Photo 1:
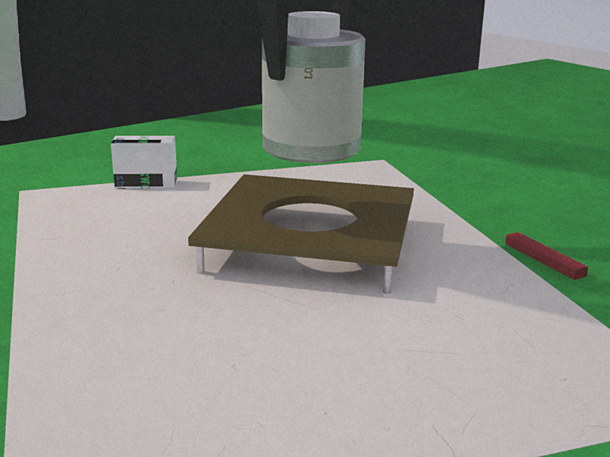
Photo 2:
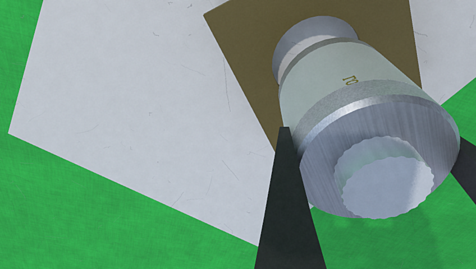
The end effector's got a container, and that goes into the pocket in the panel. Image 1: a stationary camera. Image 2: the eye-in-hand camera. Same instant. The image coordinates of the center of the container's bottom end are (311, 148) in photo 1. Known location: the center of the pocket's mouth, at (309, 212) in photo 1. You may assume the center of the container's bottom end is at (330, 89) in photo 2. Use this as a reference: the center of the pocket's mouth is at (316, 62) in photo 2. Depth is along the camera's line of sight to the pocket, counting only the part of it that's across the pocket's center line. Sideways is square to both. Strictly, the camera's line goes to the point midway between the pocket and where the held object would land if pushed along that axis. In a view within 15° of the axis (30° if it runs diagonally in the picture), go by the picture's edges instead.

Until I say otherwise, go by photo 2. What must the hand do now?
It's lined up and straight, so push it straight in.
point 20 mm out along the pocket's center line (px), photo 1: (310, 184)
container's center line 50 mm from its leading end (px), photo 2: (356, 135)
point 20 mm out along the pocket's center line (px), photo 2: (322, 73)
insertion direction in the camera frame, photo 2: [0.03, -0.56, 0.83]
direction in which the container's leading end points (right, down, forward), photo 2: [0.03, -0.56, 0.83]
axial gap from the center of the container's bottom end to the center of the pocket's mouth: 45 mm
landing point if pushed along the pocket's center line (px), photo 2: (316, 63)
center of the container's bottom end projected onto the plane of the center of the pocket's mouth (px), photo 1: (310, 212)
